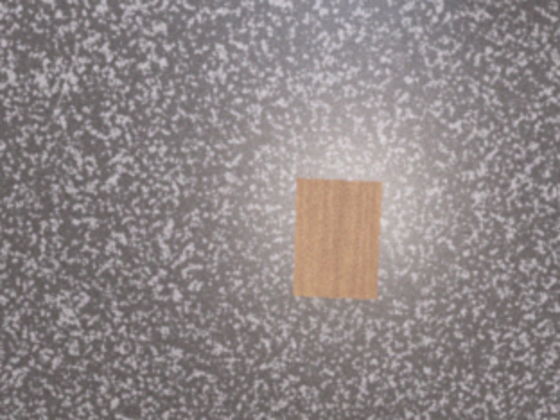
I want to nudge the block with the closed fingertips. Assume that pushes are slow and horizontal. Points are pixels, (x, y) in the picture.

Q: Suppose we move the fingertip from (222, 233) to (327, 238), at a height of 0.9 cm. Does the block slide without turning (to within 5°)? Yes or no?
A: Yes
